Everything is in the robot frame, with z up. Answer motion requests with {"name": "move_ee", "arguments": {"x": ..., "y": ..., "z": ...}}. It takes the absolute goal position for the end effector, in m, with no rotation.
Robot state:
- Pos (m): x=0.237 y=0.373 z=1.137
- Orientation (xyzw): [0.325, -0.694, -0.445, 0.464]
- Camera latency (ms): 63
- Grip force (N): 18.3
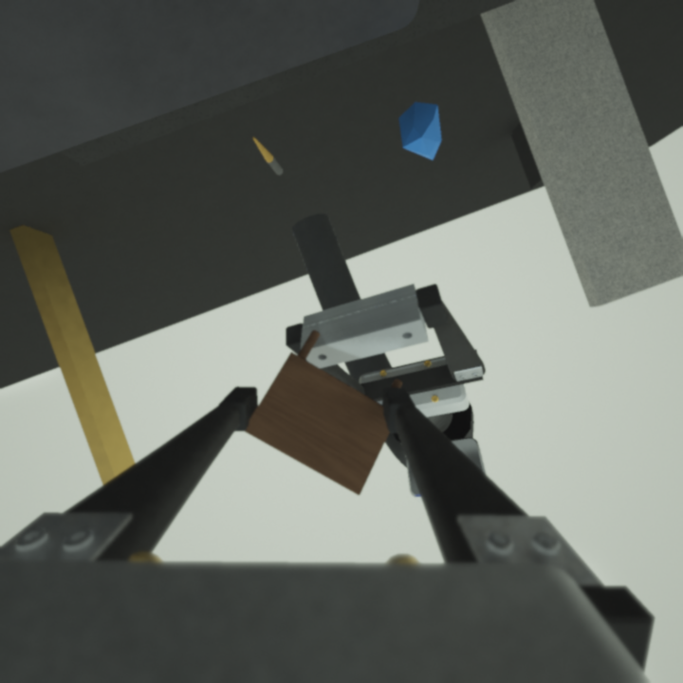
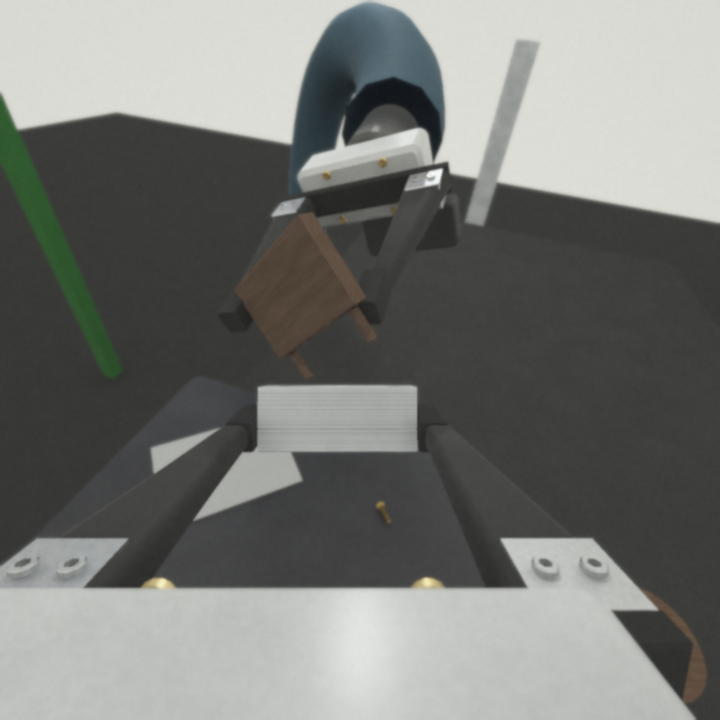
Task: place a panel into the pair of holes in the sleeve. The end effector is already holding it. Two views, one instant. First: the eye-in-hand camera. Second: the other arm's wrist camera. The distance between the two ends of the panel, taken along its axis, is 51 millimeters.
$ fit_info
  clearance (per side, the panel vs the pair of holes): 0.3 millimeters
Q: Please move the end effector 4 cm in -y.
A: {"name": "move_ee", "arguments": {"x": 0.237, "y": 0.333, "z": 1.137}}
